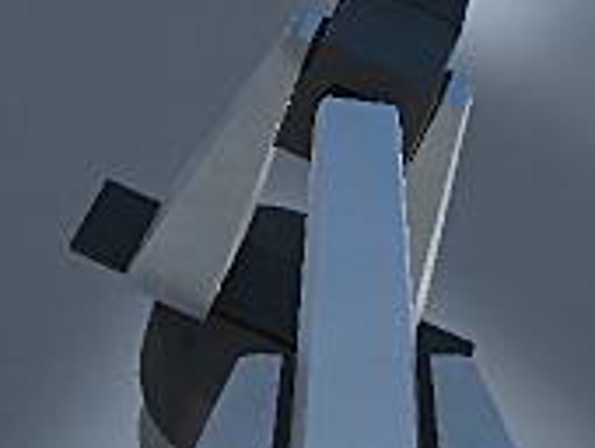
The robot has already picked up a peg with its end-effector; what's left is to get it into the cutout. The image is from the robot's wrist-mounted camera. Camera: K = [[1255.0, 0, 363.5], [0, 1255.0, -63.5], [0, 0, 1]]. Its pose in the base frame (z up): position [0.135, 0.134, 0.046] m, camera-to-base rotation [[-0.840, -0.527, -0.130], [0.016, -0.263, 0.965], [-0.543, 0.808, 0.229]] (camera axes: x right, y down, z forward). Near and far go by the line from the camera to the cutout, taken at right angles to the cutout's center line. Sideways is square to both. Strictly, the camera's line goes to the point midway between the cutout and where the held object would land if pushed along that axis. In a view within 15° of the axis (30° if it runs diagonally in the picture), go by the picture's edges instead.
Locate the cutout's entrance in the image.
(357, 119)
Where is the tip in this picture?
(356, 120)
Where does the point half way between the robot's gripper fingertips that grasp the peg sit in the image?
(356, 378)
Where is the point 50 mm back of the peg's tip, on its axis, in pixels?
(356, 269)
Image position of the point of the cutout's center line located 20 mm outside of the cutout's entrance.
(339, 162)
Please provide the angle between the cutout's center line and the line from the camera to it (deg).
24°
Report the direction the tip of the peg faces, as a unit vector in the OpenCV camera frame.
[0.00, -0.30, 0.95]
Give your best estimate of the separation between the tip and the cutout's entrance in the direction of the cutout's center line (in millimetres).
5.4 mm
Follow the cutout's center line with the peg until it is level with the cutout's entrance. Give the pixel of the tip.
(361, 110)
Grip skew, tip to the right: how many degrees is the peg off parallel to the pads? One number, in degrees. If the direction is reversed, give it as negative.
0
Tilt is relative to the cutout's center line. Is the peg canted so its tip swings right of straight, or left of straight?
Left
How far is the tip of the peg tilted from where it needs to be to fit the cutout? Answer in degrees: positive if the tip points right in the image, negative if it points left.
-9°
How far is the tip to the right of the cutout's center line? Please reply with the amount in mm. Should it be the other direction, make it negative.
0.1
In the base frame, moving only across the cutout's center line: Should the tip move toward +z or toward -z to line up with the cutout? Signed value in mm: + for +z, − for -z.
2.1
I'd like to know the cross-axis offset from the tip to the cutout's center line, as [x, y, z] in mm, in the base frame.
[-0.4, 0.1, 2.1]
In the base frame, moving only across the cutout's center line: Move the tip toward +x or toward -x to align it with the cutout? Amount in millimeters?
-x, 0.4 mm
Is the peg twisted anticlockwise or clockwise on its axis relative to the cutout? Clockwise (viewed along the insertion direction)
Anticlockwise
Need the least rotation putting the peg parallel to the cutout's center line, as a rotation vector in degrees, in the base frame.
[-2, 0, 9]
